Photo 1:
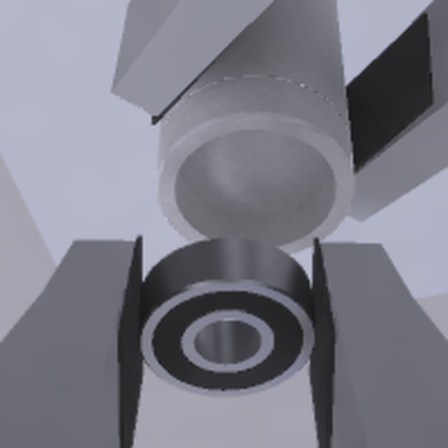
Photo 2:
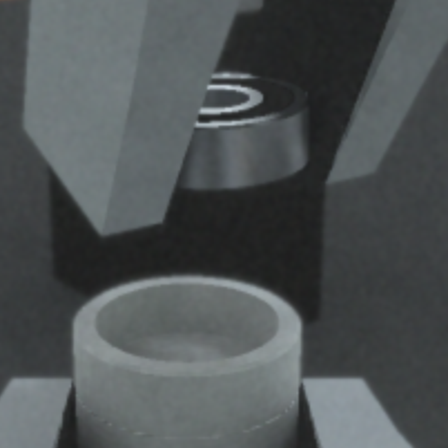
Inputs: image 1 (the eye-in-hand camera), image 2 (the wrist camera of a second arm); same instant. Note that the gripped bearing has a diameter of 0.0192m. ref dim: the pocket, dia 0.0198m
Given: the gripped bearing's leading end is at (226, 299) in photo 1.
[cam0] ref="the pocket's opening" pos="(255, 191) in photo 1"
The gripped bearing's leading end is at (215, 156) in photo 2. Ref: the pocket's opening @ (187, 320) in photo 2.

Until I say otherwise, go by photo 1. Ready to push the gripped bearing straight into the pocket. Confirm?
Not yet. Tilt the gripped bearing's rear end 2° to the left, pivoting on its leading end. Shift the gripped bearing 3.4 mm to the right. Then push it straight in.

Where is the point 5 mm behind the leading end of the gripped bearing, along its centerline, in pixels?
(227, 334)

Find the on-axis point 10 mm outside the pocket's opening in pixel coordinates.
(256, 251)

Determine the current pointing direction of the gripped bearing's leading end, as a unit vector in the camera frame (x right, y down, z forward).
[-0.04, -0.64, 0.76]

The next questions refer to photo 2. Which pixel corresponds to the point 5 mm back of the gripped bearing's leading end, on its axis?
(214, 109)

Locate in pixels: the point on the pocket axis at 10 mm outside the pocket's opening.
(187, 232)

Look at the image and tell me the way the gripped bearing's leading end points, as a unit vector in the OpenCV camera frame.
[0.04, 0.92, 0.38]

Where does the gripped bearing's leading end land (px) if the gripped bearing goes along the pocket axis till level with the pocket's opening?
(214, 313)

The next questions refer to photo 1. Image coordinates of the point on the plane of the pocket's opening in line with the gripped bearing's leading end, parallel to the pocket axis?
(227, 190)

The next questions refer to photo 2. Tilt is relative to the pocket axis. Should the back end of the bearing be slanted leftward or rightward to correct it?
It should be slanted rightward.
